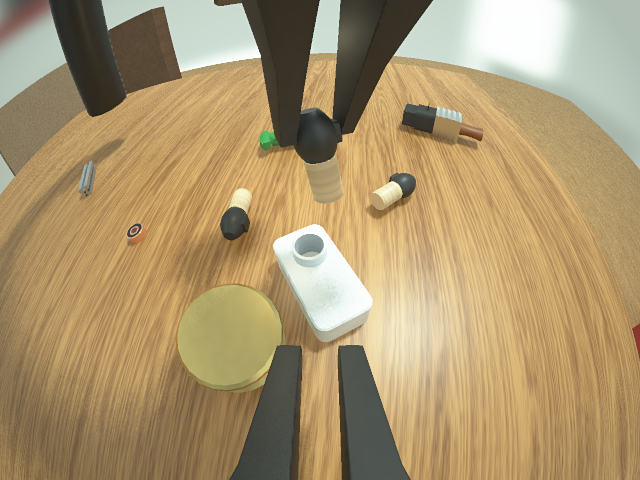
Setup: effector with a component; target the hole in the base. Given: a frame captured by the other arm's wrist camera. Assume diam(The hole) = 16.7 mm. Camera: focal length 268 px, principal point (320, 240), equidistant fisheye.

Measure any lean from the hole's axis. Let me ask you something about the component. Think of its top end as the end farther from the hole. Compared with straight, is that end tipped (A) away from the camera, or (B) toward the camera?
A
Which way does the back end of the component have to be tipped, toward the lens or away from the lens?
Toward the lens
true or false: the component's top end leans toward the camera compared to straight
false
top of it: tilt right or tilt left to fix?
right
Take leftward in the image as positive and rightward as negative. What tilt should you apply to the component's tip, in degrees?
9°
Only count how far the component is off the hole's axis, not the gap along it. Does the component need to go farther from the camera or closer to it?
Closer to the camera, by 5.5 mm.
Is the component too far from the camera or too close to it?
Too far from the camera, by 5.5 mm.
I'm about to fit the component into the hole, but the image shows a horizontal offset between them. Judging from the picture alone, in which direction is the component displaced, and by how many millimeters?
Right, 12.2 mm.
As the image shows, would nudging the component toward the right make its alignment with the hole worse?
Yes
